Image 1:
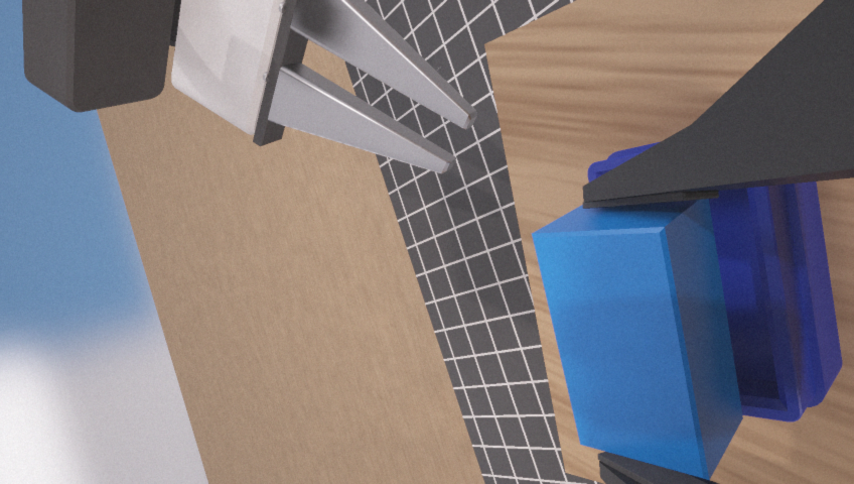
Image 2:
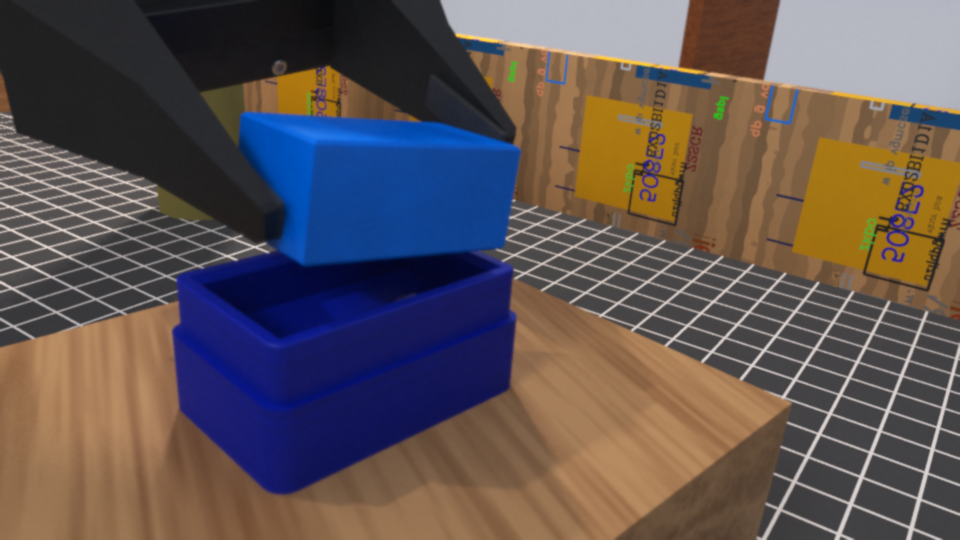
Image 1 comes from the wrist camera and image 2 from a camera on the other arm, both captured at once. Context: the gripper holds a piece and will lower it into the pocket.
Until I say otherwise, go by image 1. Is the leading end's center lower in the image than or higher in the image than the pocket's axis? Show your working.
Leading end at (660, 305), pocket at (683, 281)
Gap along the axis ≈ 8.8 mm
Pushed straight in, it lands at (674, 296)
Its miss has a component of 16.8 px toward the bottom of the picture
Scale that way ≈ 3.5 px/mm
Offset = 16.8 / 3.5 = 4.8 mm
Answer: lower
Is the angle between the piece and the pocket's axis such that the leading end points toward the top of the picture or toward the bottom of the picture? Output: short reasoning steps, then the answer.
Leading end at (660, 305)
20 mm back along its center line: (627, 340)
If it were straight, that would be at (624, 329)
The difference has a component of 9.9 px toward the bottom of the picture
At about 3.88 px/mm, that's 9.9 / 3.88 = 2.6 mm
Its rear end leans asin(2.6 / 20) = 7° that way, so its leading end points toward the top of the picture
Answer: up
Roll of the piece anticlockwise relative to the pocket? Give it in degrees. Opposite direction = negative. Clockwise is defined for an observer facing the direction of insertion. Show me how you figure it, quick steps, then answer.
Across its leading end, its midline runs from (641, 201) to (678, 401)
Matched to the pocket, that would run from (636, 202) to (684, 402)
So it's rolled about 3° clockwise
Answer: -3
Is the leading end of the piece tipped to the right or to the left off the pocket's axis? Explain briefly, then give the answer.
Leading end at (660, 305)
20 mm back along its center line: (627, 340)
If it were straight, that would be at (624, 329)
The difference has a component of 3.9 px to the right
At about 4.23 px/mm, that's 3.9 / 4.23 = 0.9 mm
Its rear end leans asin(0.9 / 20) = 3° that way, so its leading end points to the left
Answer: left
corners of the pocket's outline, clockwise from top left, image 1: (602, 178), (738, 153), (777, 402), (639, 385)
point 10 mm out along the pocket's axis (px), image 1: (667, 291)
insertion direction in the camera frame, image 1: [0.72, -0.20, 0.67]
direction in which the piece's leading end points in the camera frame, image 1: [0.68, -0.33, 0.66]
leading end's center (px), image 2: (374, 238)
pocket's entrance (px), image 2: (353, 271)
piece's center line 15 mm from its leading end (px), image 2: (382, 178)
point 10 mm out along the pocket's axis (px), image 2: (353, 233)
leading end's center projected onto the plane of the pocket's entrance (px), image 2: (374, 271)
